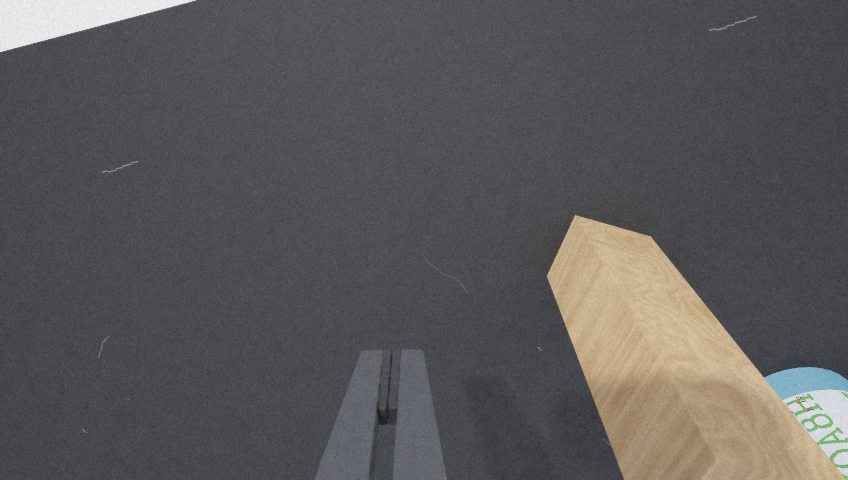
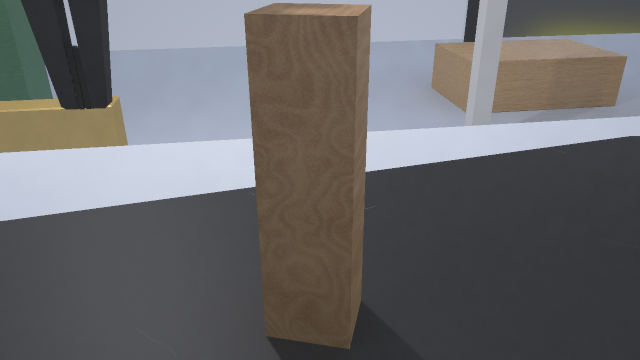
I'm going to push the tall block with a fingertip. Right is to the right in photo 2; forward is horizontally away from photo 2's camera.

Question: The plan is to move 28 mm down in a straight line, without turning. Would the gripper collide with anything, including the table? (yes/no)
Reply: no
